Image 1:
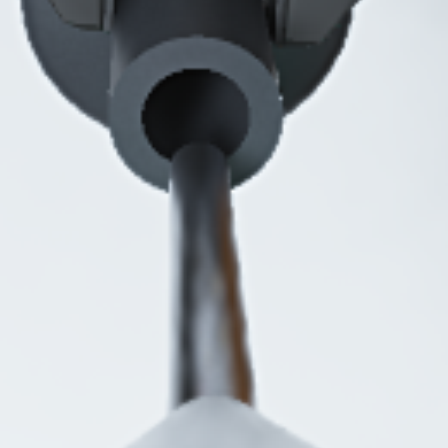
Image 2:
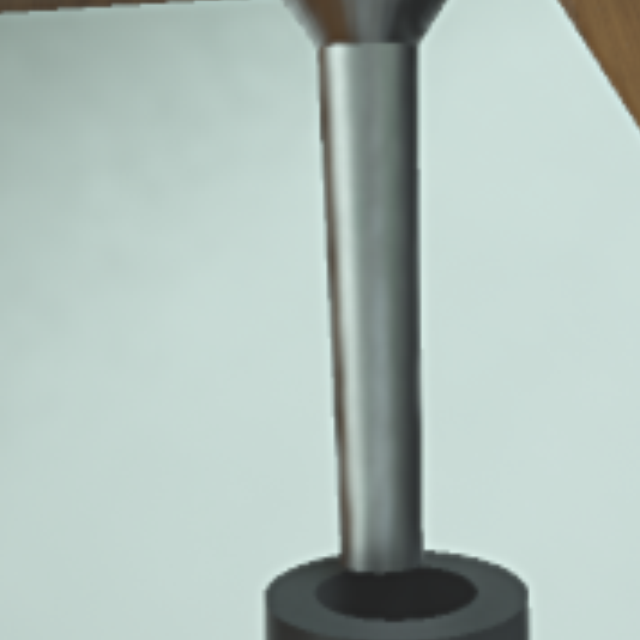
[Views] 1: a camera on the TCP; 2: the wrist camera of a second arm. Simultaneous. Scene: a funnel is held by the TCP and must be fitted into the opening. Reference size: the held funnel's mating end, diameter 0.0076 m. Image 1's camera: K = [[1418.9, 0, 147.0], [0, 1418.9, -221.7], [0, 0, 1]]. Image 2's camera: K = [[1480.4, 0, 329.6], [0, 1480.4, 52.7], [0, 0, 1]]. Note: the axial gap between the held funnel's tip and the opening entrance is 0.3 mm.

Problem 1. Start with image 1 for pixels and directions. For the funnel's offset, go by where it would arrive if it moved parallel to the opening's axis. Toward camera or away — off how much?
6 mm away from the camera.
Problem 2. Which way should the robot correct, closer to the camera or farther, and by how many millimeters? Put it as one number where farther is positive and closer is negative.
-6 mm
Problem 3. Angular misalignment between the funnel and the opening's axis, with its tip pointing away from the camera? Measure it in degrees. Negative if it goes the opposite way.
-3
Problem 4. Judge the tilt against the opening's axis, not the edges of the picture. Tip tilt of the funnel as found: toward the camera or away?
As found, the tip is tilted 3° toward the camera.
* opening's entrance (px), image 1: (195, 118)
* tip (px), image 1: (199, 167)
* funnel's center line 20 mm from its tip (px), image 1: (206, 292)
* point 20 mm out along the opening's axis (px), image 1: (203, 224)
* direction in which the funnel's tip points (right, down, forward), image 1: [0.00, -0.30, 0.95]
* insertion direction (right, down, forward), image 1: [0.00, -0.25, 0.97]
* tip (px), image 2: (381, 561)
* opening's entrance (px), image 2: (395, 591)
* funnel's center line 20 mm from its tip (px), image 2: (374, 283)
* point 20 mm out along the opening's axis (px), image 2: (388, 300)
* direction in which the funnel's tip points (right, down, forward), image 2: [0.03, 1.00, -0.07]
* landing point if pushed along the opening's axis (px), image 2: (381, 565)
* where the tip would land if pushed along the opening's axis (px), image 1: (199, 166)
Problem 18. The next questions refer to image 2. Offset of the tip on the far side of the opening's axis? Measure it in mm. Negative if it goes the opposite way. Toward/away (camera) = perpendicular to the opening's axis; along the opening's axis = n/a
5
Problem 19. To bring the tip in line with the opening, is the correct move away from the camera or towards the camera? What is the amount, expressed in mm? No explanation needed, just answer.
5 mm towards
